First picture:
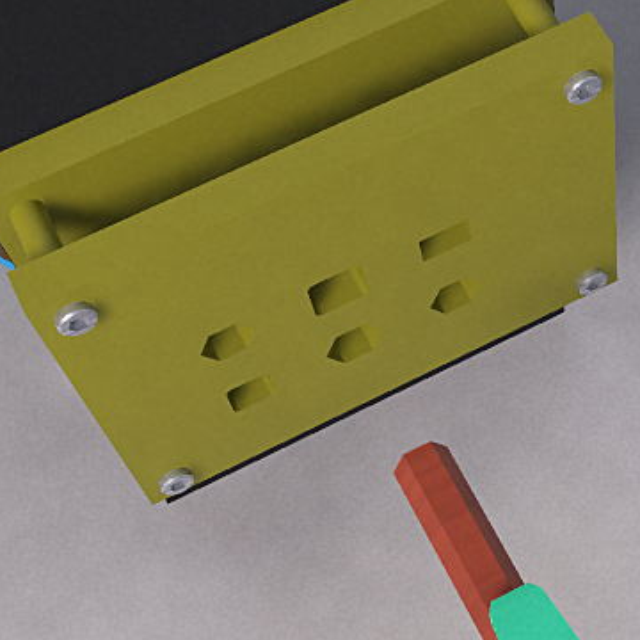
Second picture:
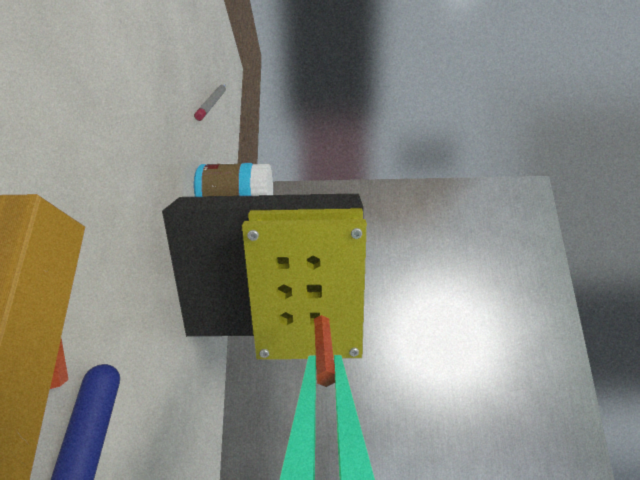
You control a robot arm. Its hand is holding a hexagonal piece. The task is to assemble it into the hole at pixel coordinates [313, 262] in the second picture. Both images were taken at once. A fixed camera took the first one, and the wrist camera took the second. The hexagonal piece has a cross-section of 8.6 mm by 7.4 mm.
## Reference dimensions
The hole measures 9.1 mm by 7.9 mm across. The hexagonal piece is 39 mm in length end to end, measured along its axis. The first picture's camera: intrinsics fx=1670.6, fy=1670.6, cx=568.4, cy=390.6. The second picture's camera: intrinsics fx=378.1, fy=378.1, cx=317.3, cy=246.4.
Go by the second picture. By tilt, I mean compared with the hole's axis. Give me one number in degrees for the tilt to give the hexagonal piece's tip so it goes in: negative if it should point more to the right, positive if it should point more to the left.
-2.4°
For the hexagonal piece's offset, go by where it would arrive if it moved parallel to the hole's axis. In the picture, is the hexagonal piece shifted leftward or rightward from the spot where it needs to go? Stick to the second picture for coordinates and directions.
It's shifted rightward.
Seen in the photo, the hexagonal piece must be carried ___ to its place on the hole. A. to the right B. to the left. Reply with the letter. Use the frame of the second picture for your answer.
B
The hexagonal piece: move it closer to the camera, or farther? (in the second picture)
Closer
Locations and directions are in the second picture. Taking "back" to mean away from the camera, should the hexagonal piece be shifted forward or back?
forward
